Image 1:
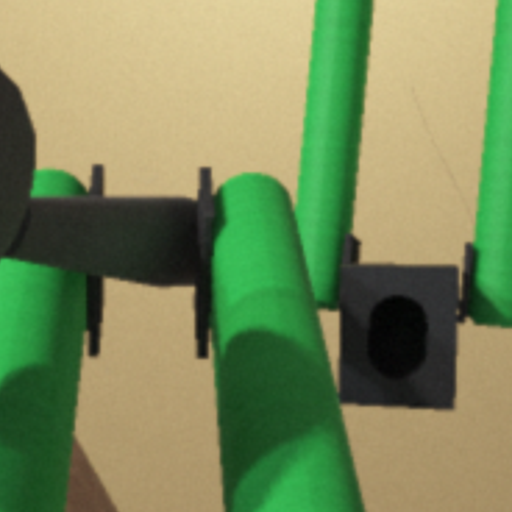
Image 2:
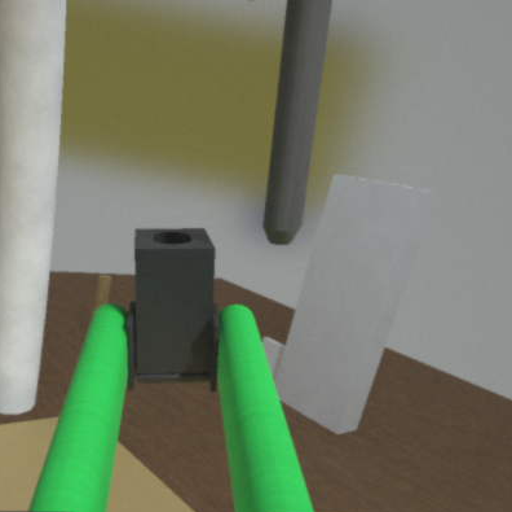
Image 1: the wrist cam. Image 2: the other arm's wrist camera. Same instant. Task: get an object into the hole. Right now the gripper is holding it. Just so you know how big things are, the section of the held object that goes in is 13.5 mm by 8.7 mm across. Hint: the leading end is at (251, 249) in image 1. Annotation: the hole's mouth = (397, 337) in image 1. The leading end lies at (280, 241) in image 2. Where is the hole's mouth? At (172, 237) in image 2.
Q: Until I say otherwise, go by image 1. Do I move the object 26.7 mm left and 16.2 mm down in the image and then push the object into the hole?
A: Not yet. That move goes the wrong way. Turn the object 27° counterclockwise, as seen from its rear end. Move the object 26.7 mm right and 16.2 mm down in the image. Then slide it straight in.

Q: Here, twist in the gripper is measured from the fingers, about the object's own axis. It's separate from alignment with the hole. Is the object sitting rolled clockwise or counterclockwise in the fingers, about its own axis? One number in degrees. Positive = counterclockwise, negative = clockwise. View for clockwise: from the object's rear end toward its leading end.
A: -27
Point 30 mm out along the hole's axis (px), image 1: (387, 350)
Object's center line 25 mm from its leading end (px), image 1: (222, 246)
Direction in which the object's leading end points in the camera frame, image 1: [0.30, -0.01, 0.95]
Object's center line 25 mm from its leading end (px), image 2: (293, 137)
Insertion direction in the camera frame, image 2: [0.00, 0.92, 0.40]
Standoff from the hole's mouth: 2.3 mm
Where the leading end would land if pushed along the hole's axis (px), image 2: (279, 250)
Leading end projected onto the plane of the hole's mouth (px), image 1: (253, 249)
